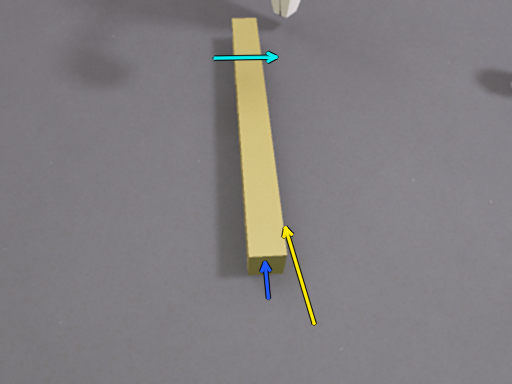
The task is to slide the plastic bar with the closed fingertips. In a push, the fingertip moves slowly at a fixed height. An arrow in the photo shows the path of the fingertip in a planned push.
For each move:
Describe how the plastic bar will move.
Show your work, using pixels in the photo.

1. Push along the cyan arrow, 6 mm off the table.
Center of mass: [252, 122]
Path: [214, 58] to [275, 57]
Looking along the push, its line passes 88 mm left of the center of mass.
Pushing on the left turns it clockwise.
Answer: It slides, and turns clockwise by about 20° (seen from above).
